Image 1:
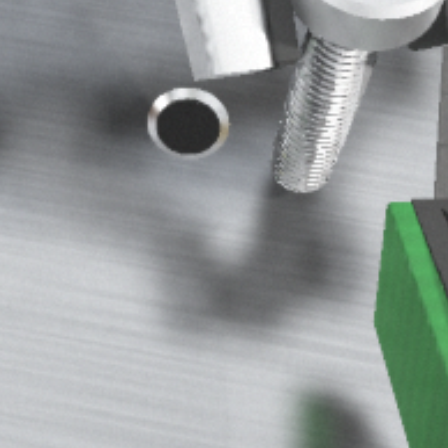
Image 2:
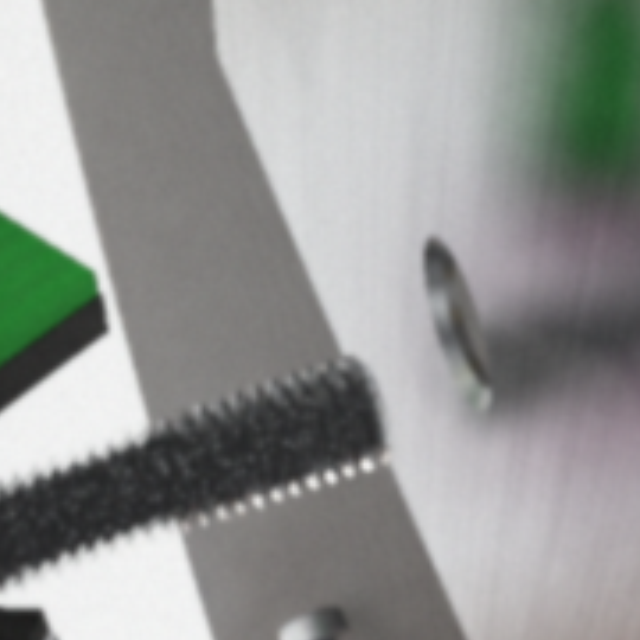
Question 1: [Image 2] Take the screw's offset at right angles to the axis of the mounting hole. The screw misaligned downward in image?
Yes
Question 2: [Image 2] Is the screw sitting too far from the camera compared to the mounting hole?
Yes
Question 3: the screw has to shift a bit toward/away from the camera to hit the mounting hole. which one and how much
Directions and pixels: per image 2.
toward, 15.2 mm
